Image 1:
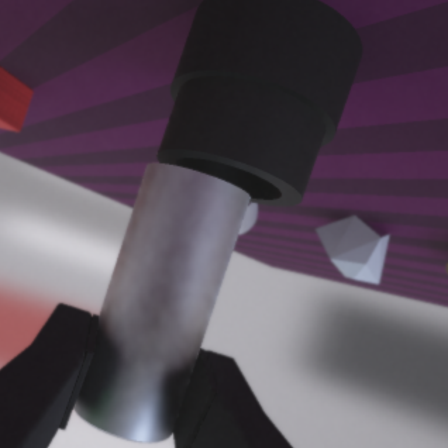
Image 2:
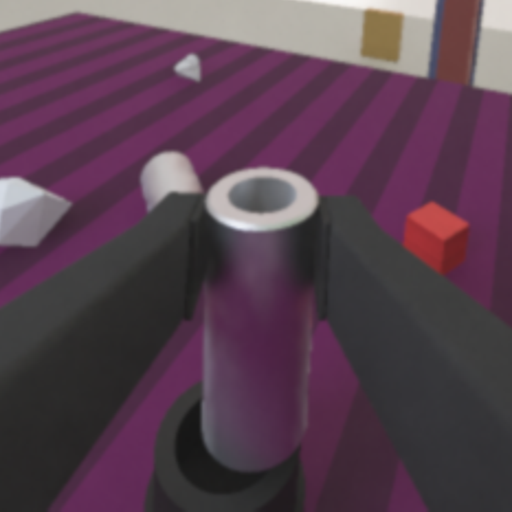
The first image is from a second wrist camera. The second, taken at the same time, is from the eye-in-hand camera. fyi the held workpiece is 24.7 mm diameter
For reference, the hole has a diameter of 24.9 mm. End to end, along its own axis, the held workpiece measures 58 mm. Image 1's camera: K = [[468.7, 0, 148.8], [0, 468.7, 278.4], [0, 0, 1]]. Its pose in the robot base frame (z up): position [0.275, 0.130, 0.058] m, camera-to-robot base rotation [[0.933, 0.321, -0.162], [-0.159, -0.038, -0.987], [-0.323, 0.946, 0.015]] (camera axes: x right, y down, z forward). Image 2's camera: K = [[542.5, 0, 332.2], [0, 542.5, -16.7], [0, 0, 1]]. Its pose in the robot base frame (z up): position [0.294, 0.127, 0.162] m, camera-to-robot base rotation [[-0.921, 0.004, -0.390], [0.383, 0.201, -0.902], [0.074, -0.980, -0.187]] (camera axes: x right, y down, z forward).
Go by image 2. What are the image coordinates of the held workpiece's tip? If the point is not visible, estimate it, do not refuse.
(255, 418)

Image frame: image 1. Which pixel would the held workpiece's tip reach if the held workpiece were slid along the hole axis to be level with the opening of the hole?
(201, 172)

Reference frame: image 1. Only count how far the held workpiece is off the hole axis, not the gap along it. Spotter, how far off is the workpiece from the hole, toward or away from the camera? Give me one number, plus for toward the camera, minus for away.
-0.9 mm

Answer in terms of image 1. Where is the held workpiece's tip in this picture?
(198, 182)

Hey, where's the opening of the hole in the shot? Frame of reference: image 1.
(227, 180)

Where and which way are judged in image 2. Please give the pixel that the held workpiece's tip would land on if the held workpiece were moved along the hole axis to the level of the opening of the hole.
(254, 426)

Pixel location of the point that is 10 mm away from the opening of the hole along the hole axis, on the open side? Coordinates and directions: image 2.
(231, 400)

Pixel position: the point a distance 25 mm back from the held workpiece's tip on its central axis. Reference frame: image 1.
(164, 286)

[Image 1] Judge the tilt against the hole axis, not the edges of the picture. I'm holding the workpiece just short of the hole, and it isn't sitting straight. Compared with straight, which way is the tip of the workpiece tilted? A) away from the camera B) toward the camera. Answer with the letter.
B

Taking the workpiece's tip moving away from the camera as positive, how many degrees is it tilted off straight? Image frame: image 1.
-2.3°

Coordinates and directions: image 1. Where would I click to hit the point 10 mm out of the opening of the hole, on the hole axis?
(213, 222)

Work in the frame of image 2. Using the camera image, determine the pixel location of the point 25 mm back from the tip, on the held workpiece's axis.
(258, 324)

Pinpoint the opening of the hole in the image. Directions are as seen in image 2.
(229, 435)

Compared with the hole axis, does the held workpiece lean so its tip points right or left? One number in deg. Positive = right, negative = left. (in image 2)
+1.2

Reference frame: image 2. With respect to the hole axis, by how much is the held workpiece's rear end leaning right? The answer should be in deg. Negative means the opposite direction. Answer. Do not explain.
-1.2

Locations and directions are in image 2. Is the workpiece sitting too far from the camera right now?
Yes
